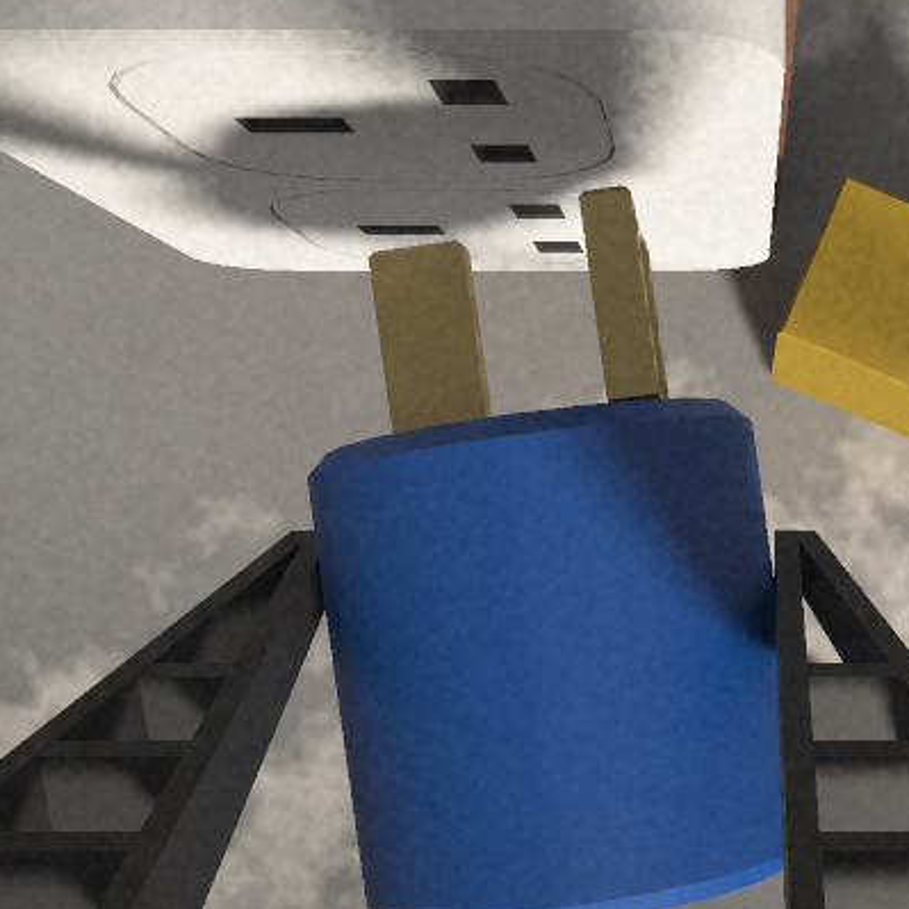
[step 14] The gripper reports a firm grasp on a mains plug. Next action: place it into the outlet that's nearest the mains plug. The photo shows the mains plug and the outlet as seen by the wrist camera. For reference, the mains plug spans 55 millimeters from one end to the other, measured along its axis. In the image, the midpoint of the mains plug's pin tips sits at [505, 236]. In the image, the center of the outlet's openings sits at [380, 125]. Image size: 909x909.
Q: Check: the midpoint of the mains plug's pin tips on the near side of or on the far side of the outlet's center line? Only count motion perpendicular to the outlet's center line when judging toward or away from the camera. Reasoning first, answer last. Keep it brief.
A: Tip at [505, 236], outlet at [380, 125]
Gap along the axis ≈ 10.9 mm
Pushed straight in, it lands at [505, 109]
Its miss has a component of 21.2 px to the near side
Scale that way ≈ 2.84 px/mm
Offset = 21.2 / 2.84 = 7.5 mm
=> Near side

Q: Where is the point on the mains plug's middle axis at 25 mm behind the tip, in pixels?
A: [546, 527]

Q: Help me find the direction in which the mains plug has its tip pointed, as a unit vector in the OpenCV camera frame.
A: [-0.14, -0.99, 0.00]

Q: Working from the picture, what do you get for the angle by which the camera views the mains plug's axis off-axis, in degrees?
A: 79°

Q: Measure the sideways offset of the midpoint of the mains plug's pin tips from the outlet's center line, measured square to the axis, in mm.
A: 13.1 mm
